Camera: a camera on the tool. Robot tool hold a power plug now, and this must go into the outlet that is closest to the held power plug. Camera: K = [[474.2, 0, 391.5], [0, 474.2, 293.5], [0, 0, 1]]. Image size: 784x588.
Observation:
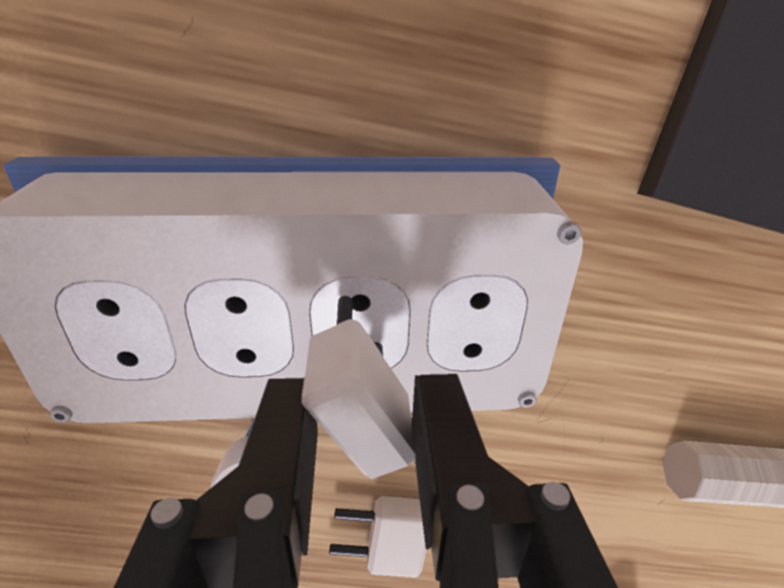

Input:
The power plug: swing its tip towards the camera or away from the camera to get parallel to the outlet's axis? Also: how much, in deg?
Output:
0°
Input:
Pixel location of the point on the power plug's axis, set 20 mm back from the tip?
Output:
(361, 371)
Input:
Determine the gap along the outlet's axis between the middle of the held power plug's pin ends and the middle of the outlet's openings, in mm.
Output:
1.7
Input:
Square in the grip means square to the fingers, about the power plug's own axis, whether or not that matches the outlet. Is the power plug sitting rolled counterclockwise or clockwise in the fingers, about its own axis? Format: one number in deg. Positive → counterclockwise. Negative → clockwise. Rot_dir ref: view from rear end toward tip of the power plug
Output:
27
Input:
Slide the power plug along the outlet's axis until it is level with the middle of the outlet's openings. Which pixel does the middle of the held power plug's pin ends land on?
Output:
(361, 321)
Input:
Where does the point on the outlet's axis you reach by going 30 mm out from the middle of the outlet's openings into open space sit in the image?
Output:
(361, 404)
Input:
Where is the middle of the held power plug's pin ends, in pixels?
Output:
(361, 324)
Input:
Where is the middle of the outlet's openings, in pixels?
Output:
(360, 329)
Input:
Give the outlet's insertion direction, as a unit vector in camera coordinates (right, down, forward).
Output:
[-0.06, -0.55, 0.83]
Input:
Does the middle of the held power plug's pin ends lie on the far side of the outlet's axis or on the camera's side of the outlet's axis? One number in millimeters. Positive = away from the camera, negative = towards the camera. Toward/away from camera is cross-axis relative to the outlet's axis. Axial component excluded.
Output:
-3.0
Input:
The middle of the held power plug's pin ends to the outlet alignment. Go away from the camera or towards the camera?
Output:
away
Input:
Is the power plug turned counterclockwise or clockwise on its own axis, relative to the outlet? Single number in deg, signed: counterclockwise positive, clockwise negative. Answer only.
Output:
27
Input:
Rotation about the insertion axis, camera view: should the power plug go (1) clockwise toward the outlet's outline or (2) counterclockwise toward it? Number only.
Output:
1
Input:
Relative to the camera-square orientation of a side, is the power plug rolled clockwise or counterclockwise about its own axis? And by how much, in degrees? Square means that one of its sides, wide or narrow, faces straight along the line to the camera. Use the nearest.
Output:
27° counterclockwise
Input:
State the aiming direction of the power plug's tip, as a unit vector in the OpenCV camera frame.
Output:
[-0.06, -0.55, 0.83]
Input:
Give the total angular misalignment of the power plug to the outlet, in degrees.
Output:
0
